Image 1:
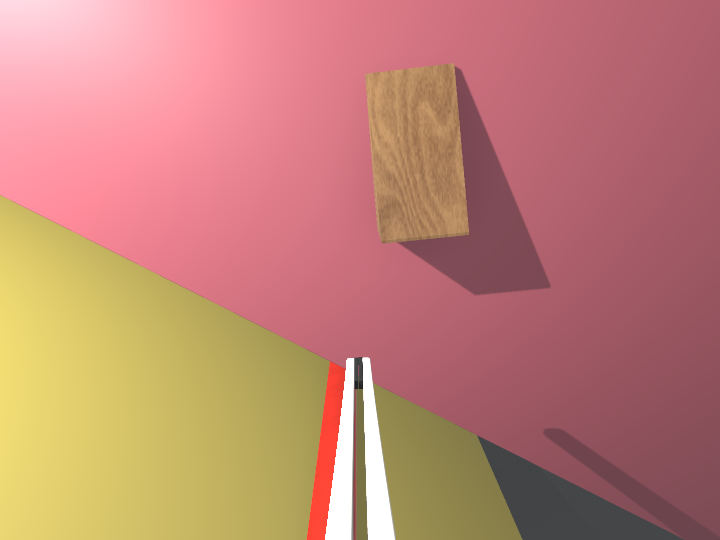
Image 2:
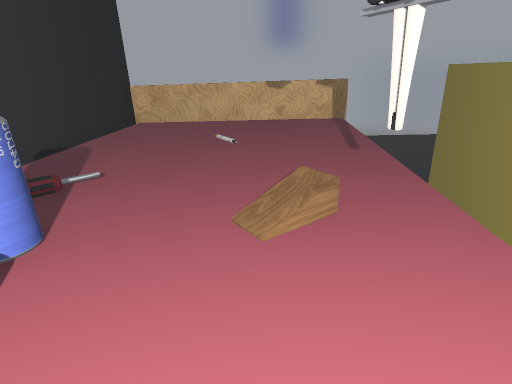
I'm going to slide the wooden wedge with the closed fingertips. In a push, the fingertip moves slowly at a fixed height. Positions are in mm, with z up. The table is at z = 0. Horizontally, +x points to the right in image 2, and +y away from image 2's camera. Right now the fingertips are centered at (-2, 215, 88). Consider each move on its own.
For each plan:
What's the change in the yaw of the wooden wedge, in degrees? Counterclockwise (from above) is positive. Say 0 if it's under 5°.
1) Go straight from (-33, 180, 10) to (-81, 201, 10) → 13
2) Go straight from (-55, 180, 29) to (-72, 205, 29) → 12
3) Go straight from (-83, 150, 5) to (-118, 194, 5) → -23
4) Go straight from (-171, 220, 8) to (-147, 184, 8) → 23
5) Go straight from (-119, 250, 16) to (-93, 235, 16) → -17
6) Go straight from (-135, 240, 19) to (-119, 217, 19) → 0
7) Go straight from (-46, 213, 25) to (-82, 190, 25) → -17
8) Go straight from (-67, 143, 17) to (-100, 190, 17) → 0
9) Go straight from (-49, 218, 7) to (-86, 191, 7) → -18
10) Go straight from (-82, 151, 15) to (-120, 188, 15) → -27
